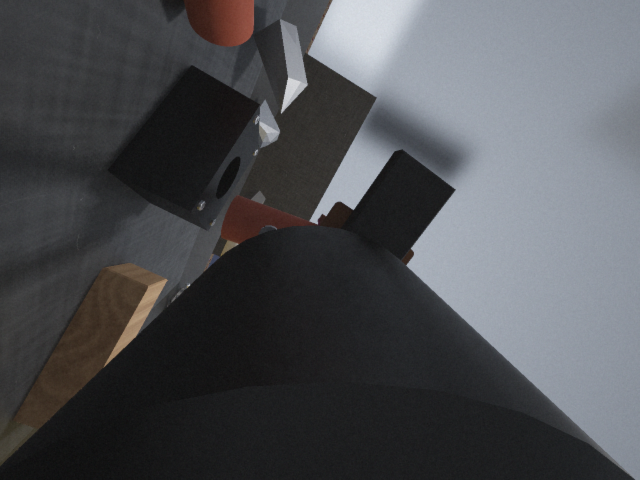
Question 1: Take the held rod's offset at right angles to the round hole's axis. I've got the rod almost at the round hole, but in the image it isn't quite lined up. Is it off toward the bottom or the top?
bottom

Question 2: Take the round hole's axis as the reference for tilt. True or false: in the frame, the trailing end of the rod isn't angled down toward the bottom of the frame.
True
